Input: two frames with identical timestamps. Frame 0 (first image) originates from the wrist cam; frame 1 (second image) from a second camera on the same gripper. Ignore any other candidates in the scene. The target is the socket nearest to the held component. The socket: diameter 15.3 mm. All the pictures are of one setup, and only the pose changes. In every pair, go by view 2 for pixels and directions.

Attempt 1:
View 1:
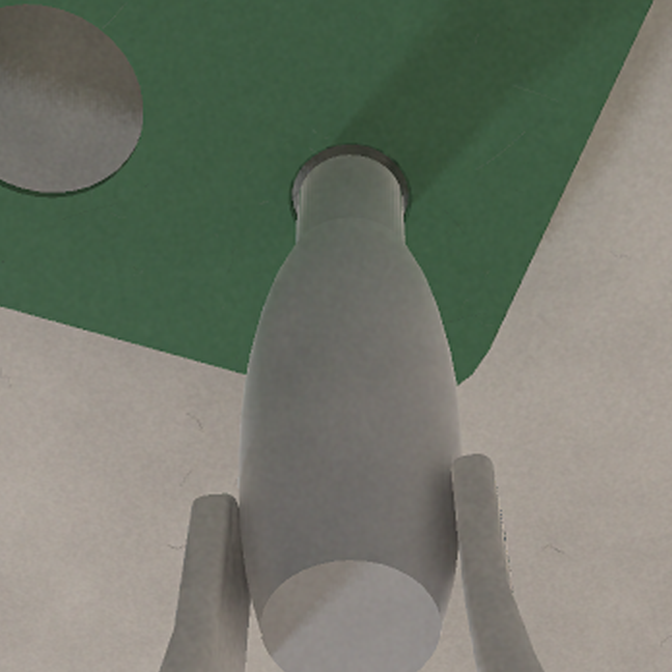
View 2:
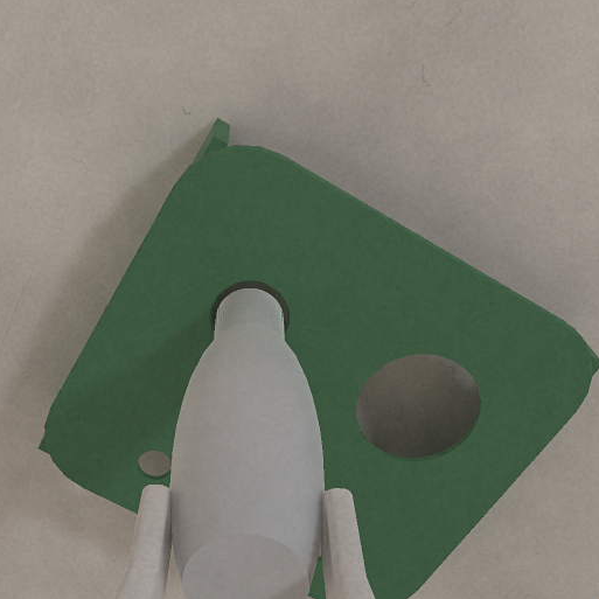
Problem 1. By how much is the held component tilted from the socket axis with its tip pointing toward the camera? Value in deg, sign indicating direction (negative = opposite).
0
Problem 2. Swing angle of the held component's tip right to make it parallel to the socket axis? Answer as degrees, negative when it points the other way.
0
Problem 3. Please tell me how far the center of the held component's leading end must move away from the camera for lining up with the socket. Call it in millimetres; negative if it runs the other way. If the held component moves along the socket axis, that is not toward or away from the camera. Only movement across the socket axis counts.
0.0
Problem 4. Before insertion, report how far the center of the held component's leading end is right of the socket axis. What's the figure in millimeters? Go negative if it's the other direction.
0.0

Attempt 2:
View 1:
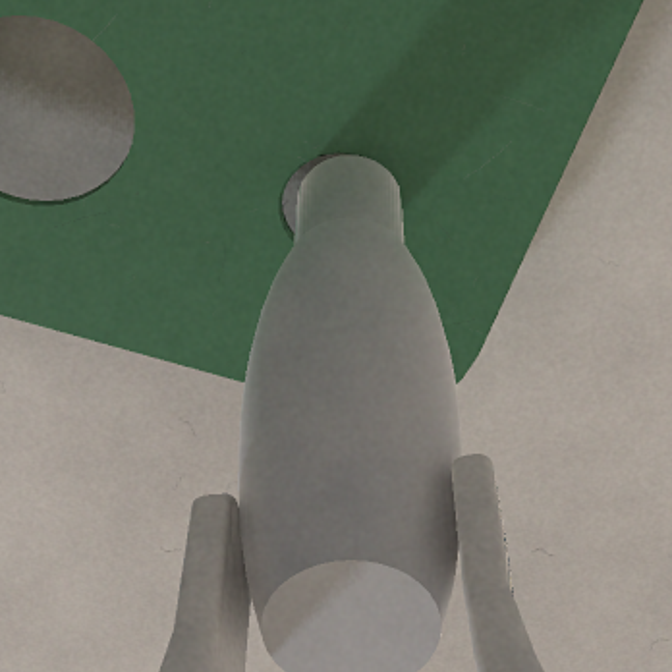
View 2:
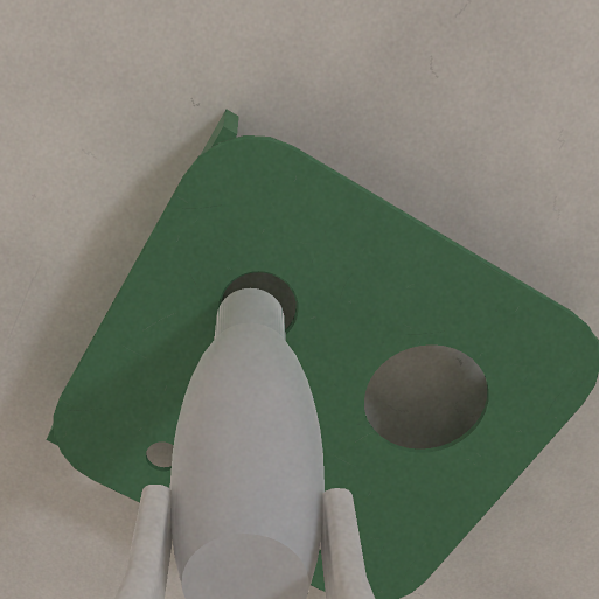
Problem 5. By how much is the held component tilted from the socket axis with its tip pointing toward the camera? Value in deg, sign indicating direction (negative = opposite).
0
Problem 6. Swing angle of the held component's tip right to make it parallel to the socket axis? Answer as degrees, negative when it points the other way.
0
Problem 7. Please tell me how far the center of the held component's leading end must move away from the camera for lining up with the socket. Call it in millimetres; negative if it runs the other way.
-1.5
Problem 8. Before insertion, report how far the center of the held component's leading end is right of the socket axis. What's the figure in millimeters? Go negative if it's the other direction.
-1.6

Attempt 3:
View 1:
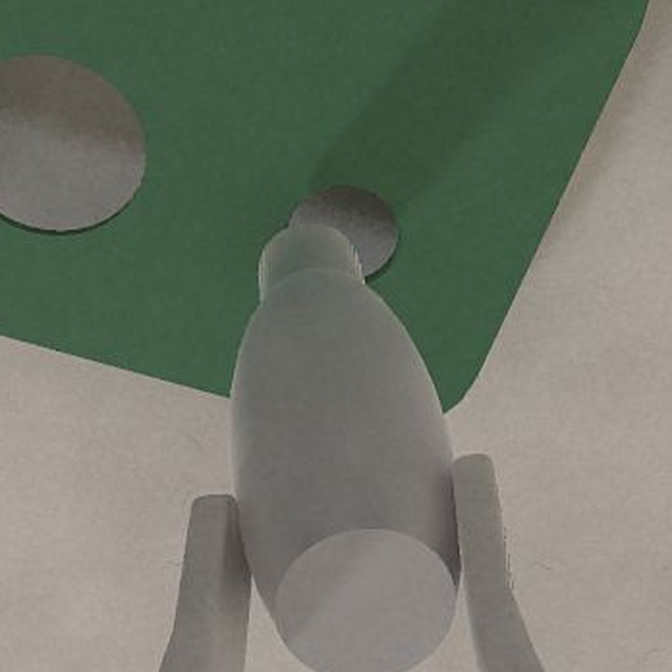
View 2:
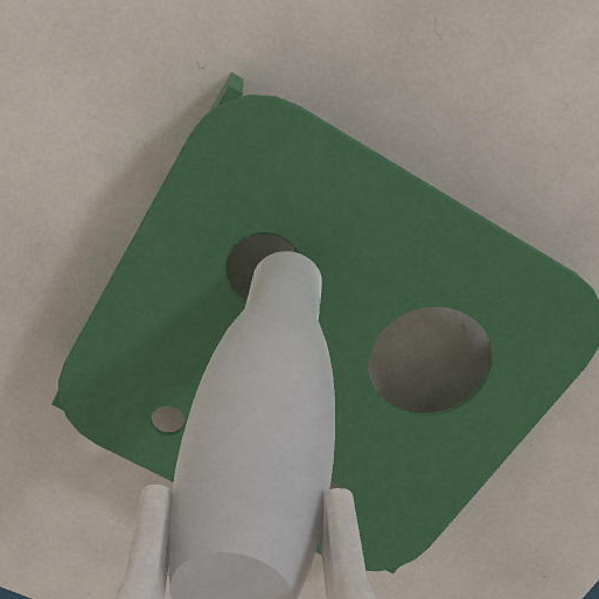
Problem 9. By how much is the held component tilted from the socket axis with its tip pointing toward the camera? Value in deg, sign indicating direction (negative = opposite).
+7
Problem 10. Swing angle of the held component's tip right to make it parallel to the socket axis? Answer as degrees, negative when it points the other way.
-7
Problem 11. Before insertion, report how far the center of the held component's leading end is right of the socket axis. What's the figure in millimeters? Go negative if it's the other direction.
+4.7
